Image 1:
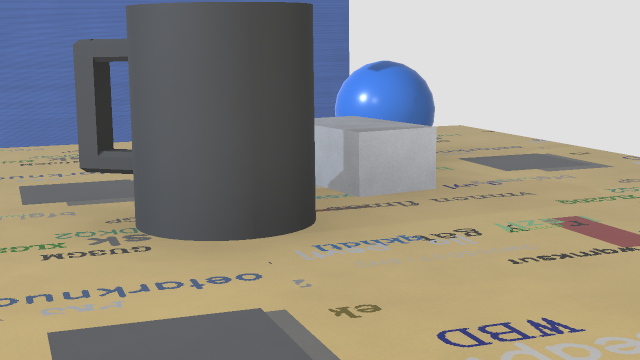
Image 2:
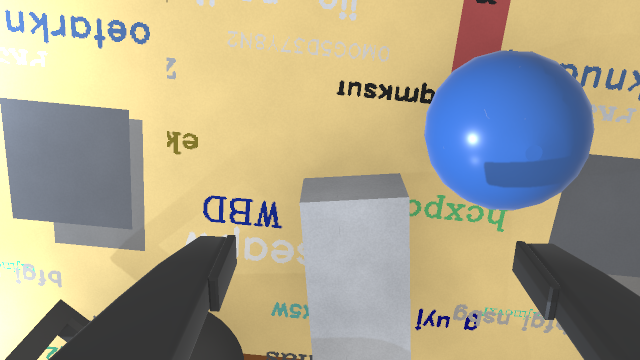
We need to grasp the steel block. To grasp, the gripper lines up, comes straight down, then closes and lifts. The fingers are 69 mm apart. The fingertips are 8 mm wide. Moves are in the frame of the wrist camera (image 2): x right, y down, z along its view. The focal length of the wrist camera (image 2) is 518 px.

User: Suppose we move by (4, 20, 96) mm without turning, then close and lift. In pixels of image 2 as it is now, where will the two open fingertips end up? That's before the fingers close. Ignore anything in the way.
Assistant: (280, 266) and (439, 270)

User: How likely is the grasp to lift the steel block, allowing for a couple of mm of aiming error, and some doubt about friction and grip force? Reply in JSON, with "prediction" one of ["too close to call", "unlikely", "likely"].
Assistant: {"prediction": "likely"}

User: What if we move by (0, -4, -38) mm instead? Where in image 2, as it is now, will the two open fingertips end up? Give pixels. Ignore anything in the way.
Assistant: (201, 254) and (595, 263)

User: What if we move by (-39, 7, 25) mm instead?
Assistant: (119, 259) and (350, 265)
